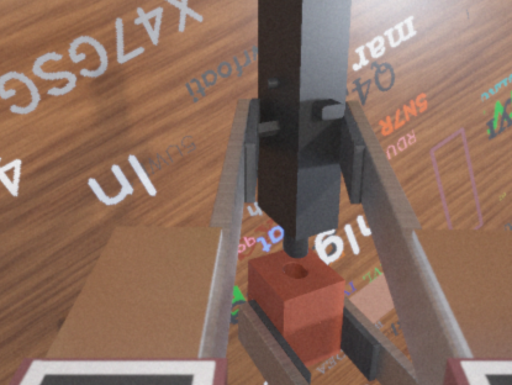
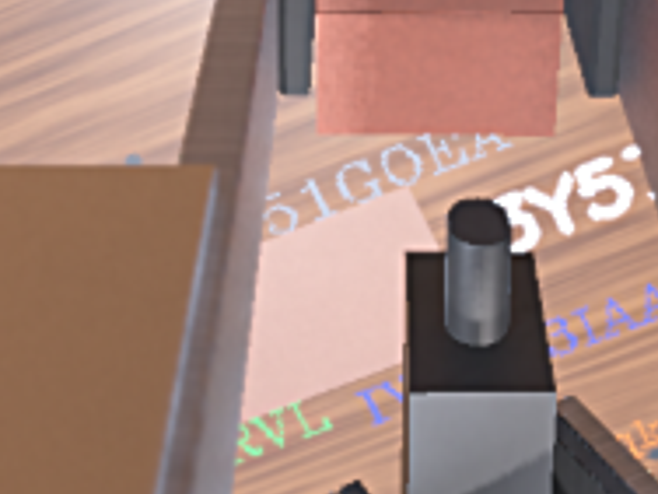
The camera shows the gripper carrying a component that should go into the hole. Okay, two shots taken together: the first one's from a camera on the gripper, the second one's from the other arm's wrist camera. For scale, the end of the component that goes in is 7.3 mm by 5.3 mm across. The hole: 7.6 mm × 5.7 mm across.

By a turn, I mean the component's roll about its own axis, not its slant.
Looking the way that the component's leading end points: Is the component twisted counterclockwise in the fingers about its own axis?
yes

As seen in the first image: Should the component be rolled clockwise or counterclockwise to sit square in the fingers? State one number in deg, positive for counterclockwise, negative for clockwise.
-29
